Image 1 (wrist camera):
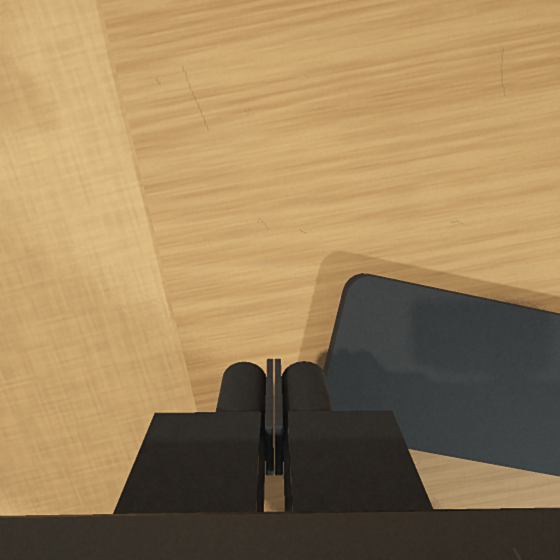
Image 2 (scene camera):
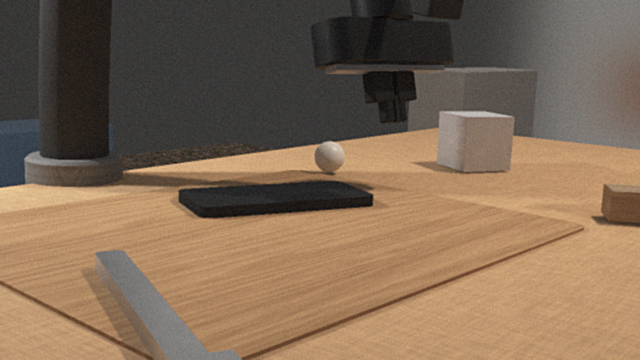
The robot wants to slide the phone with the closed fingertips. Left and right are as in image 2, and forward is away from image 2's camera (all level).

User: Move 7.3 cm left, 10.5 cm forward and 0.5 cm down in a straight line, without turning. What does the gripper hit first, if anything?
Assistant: Nothing
